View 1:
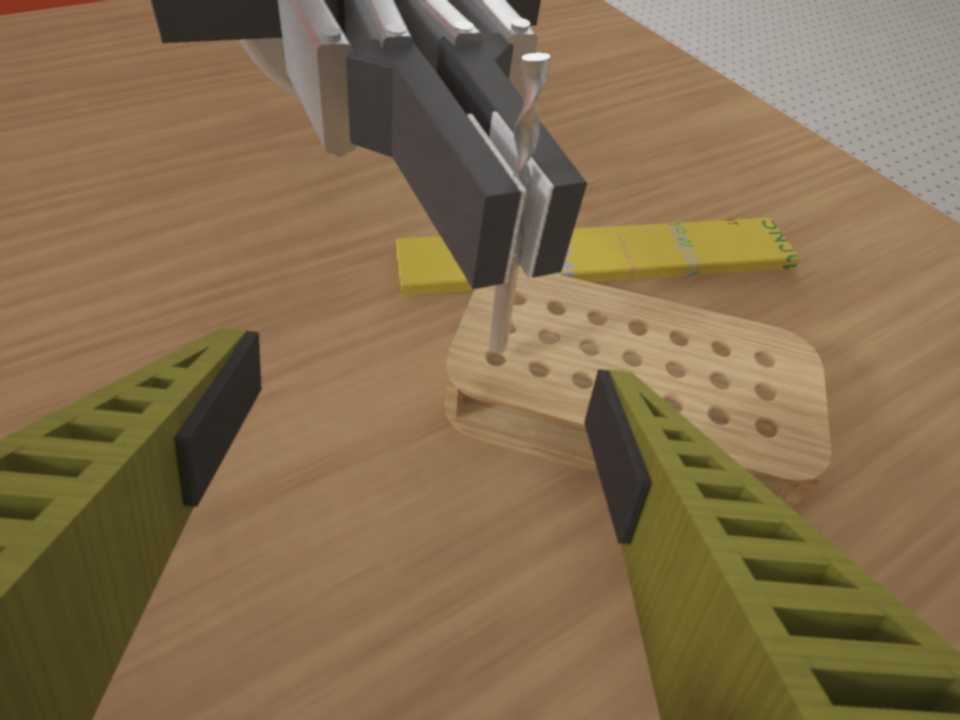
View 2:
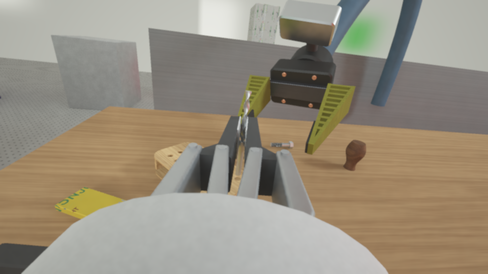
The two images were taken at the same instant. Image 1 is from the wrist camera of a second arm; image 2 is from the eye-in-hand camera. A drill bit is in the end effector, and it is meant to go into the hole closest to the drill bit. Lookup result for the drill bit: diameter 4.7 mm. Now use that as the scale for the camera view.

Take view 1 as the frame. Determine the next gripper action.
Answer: It's lined up and straight, so slide it straight in.
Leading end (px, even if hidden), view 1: (497,347)
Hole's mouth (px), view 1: (496,357)
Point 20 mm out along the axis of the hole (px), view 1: (503,302)
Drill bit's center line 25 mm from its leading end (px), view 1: (507,273)
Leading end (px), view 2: (238,174)
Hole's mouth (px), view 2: (237,178)
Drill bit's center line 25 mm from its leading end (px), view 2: (241,149)
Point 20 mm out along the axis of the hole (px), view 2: (239,158)
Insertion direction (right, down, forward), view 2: [-0.11, 0.90, 0.42]
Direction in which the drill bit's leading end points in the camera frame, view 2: [-0.11, 0.90, 0.42]
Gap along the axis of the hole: 4 mm
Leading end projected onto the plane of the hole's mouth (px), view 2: (237,178)
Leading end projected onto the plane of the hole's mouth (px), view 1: (496,357)
